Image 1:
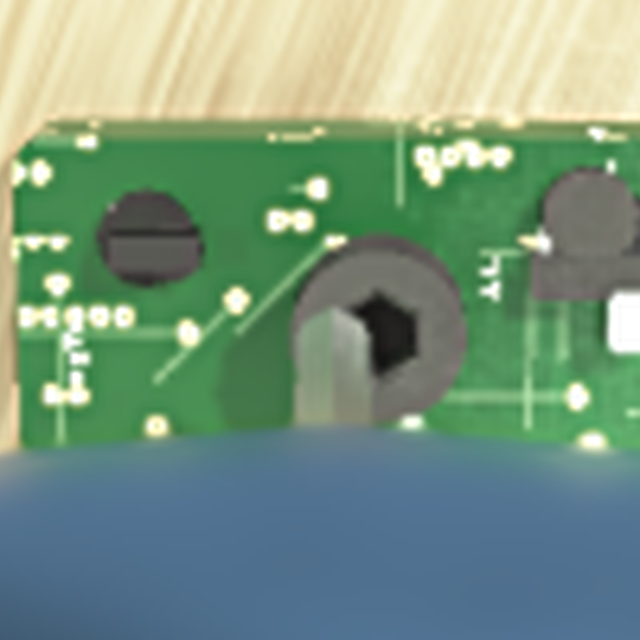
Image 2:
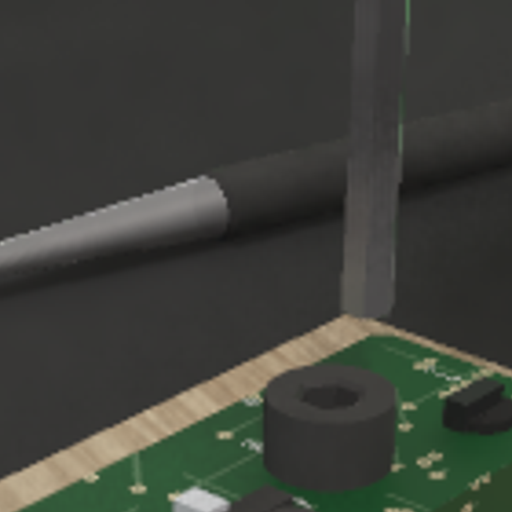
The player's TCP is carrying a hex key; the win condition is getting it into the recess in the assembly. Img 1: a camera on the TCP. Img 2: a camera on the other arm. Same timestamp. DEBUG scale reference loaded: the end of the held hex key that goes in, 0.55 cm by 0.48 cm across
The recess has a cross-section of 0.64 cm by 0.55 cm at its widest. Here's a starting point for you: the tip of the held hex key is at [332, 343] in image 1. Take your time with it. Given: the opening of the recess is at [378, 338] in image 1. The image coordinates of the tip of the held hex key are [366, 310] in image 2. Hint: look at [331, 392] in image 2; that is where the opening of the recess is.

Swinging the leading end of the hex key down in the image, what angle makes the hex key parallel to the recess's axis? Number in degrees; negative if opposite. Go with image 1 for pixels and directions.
-1

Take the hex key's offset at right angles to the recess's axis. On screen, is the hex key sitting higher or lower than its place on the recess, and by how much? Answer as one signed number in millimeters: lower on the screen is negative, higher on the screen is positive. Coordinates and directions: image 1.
+2 mm

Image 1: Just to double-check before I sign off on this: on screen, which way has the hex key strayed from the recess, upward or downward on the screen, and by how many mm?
Upward, 2 mm

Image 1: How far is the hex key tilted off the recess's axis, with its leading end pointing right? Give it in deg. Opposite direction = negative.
-1

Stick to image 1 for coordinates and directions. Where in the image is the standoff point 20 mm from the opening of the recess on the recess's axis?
[377, 401]

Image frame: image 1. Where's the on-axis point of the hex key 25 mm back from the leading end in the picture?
[332, 419]

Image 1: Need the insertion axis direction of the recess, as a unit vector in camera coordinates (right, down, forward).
[0.02, -0.27, 0.96]

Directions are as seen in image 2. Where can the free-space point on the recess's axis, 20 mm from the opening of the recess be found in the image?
[338, 208]

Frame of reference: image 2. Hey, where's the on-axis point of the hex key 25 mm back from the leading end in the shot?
[379, 76]

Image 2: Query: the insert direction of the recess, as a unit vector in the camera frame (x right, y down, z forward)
[-0.09, 0.93, 0.37]

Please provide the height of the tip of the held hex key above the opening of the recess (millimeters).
8 mm

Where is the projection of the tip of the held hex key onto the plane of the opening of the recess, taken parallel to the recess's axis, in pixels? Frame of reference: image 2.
[363, 386]

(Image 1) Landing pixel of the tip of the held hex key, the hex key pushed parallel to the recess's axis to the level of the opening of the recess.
[335, 318]

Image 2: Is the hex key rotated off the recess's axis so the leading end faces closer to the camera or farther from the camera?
Farther
